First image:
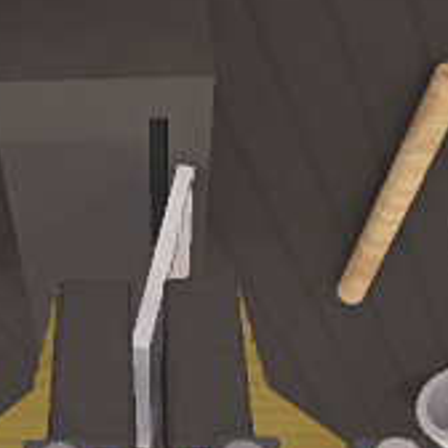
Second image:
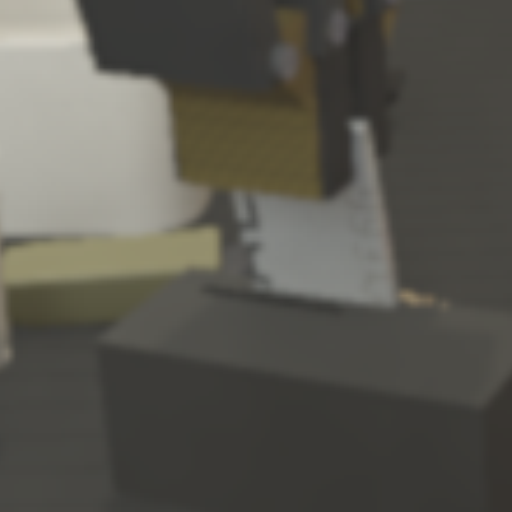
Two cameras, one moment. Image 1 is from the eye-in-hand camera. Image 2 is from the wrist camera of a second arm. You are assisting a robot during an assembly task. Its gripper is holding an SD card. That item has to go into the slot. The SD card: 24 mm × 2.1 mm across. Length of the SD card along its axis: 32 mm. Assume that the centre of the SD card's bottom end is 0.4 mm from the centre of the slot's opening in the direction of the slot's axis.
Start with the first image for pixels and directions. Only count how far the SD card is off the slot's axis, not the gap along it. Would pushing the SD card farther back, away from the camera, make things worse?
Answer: Yes
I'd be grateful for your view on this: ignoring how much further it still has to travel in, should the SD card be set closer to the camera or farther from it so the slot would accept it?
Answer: closer
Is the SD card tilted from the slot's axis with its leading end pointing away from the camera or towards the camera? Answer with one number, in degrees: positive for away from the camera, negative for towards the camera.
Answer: 1
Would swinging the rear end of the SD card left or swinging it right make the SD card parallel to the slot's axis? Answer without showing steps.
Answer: Right
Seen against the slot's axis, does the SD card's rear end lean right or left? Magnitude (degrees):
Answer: Left, 12°
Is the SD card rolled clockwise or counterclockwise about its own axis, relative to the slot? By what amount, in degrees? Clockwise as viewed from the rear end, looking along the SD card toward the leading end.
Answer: 0°
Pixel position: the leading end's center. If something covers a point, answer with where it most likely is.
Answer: (183, 226)
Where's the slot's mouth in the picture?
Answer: (158, 187)
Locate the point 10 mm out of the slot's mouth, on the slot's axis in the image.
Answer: (160, 237)
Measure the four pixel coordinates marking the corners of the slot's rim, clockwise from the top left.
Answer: (148, 118), (168, 117), (167, 245), (150, 245)
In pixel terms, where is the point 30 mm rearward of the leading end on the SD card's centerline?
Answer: (144, 389)
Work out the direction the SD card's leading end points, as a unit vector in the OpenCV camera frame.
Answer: [0.21, -0.78, 0.58]
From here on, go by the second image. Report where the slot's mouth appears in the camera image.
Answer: (270, 299)
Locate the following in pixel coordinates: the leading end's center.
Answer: (325, 293)
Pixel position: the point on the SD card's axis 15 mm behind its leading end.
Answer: (309, 214)
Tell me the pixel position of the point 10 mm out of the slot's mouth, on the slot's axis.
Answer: (265, 240)
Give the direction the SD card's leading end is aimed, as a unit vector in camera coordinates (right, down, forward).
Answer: [0.17, 0.87, 0.46]
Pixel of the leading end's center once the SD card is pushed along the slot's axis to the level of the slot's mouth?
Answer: (325, 296)
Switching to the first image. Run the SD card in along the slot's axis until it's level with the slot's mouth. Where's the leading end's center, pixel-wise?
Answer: (183, 224)
